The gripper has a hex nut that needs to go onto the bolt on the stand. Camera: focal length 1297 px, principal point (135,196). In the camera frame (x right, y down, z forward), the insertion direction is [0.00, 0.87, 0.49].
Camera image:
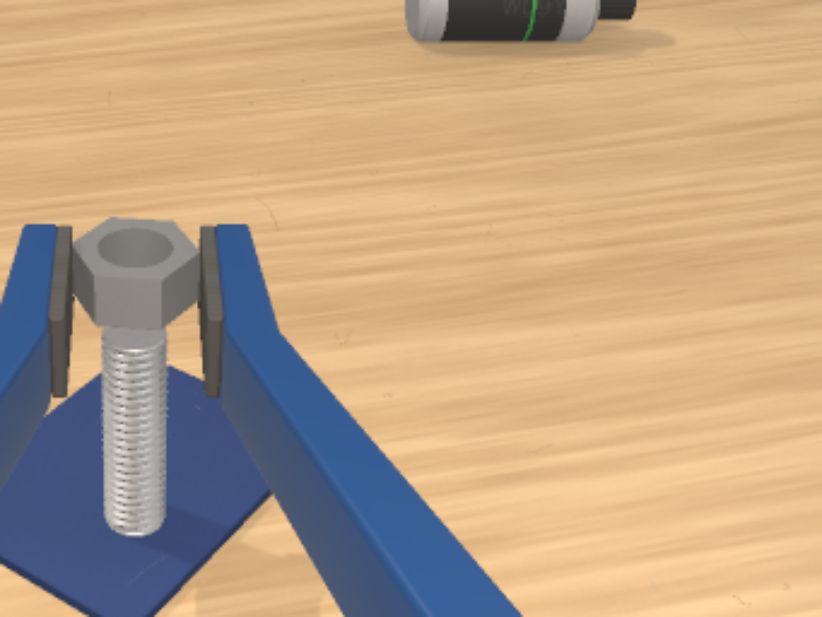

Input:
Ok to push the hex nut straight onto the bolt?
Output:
Yes. It's lined up and straight, so guide it straight on.

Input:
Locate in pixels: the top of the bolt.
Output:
(134,331)

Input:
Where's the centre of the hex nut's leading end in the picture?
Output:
(135,297)

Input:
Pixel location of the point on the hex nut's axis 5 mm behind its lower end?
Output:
(135,268)

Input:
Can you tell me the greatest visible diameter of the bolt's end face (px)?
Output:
65 px

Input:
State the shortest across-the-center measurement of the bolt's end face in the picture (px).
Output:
38 px

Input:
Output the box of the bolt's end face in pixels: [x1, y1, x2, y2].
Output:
[102, 312, 167, 350]

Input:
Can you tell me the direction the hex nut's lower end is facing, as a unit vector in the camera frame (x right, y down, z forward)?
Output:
[0.00, 0.87, 0.49]

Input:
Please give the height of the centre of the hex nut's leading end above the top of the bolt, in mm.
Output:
5.9 mm

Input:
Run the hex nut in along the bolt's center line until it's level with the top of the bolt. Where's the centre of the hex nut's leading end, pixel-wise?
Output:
(135,331)
